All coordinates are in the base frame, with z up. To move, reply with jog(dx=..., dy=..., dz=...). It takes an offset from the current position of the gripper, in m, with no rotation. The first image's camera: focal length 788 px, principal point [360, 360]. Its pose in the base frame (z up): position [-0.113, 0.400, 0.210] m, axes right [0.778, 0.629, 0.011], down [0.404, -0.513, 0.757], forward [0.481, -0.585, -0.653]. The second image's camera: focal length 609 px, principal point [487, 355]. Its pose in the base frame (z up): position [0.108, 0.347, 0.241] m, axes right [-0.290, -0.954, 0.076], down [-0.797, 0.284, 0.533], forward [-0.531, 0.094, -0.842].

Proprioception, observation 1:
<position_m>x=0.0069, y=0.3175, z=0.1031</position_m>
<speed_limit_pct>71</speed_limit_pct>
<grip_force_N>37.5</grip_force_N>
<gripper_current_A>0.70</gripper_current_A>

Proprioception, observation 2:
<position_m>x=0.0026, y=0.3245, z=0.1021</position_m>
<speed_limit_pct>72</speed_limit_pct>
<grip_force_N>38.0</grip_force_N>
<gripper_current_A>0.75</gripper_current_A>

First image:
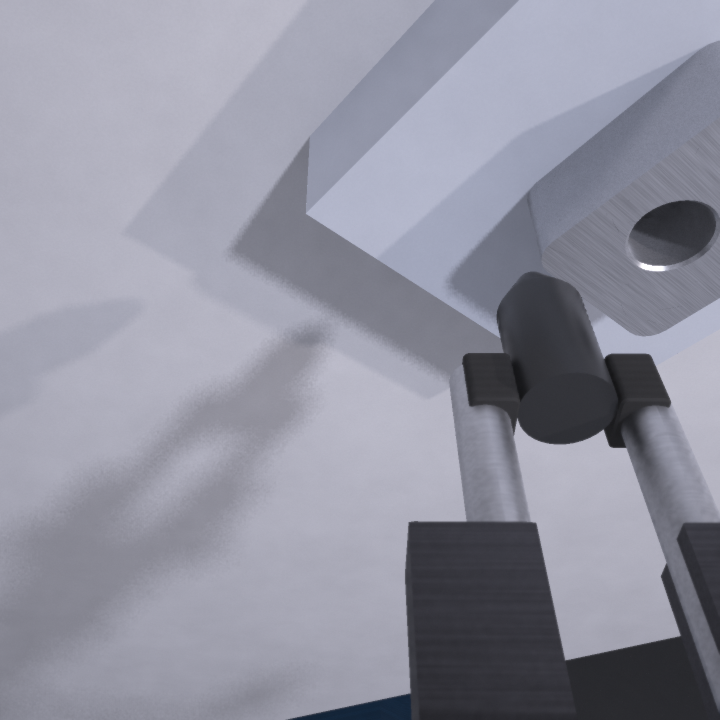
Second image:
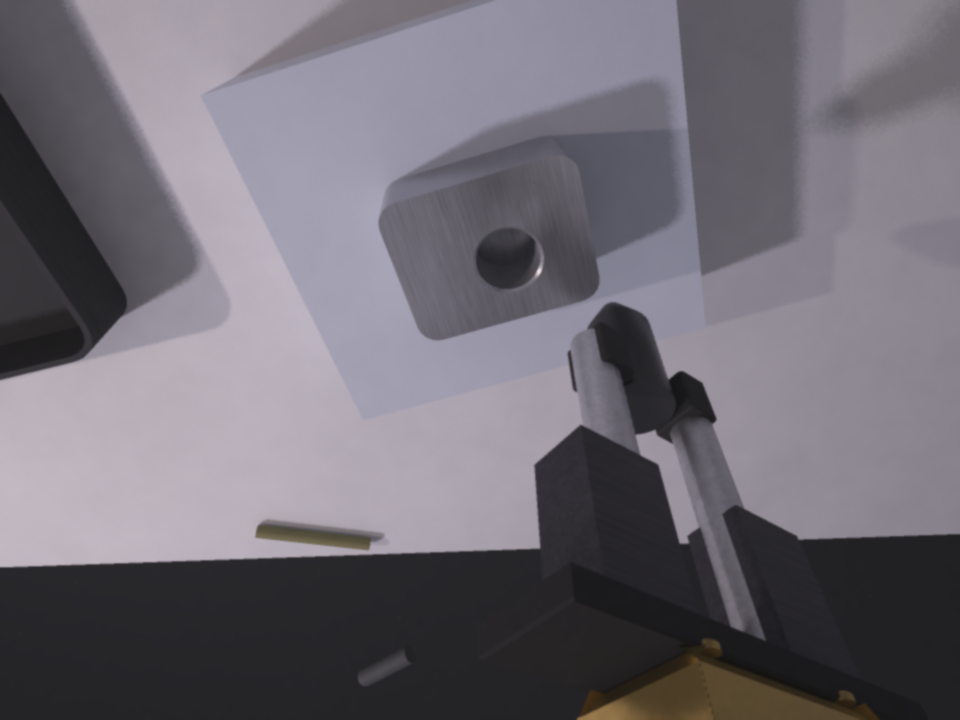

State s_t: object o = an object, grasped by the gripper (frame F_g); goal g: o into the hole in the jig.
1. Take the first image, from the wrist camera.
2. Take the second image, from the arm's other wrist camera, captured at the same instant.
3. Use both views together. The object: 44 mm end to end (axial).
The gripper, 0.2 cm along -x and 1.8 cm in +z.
jog(dx=-0.0020, dy=0.0000, dz=0.0180)

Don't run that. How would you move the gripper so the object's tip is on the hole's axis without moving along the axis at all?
jog(dx=0.0233, dy=0.0270, dz=0.0000)
